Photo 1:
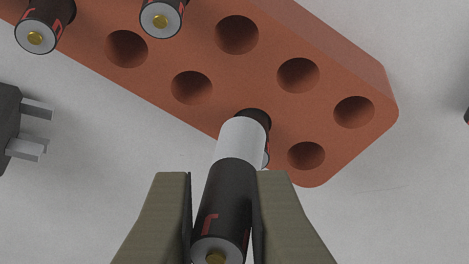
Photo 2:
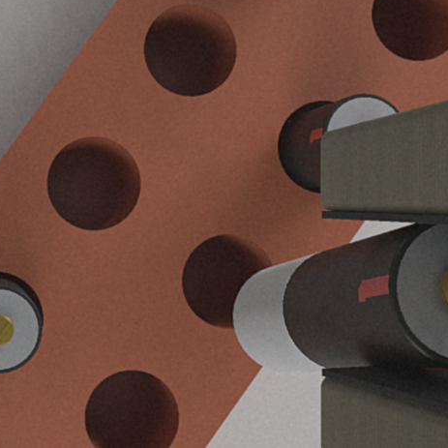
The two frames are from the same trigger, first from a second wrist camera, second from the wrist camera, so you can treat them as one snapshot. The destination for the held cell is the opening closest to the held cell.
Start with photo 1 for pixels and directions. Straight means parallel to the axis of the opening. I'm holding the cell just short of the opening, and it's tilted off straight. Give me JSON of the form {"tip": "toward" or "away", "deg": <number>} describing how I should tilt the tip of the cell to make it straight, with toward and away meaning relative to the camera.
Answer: {"tip": "toward", "deg": 4}
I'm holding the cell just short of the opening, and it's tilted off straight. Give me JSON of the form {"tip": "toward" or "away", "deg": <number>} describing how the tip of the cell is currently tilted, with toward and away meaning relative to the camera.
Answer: {"tip": "away", "deg": 4}
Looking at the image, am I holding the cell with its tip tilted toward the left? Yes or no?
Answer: No
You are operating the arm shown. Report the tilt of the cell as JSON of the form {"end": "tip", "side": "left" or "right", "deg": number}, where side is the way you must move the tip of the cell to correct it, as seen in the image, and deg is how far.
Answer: {"end": "tip", "side": "left", "deg": 7}
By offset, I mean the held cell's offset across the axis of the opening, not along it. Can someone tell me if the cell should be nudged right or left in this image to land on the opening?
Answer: It should be nudged left.
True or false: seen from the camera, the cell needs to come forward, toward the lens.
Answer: True
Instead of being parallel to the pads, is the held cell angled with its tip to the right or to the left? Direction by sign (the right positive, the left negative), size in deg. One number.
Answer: 10
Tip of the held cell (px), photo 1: [243, 134]
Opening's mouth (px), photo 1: [236, 35]
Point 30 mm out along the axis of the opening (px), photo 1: [235, 80]
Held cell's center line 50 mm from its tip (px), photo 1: [216, 256]
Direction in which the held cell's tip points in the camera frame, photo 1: [0.14, -0.58, 0.80]
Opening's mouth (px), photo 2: [228, 281]
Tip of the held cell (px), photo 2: [284, 318]
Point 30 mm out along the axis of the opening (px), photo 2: [271, 289]
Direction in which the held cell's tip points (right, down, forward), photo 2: [-0.10, 0.17, 0.98]
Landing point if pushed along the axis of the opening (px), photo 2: [204, 297]
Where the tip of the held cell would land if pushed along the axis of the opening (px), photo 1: [243, 45]
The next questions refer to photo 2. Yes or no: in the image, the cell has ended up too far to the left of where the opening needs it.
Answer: Yes
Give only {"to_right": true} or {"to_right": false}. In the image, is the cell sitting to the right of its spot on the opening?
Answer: {"to_right": false}
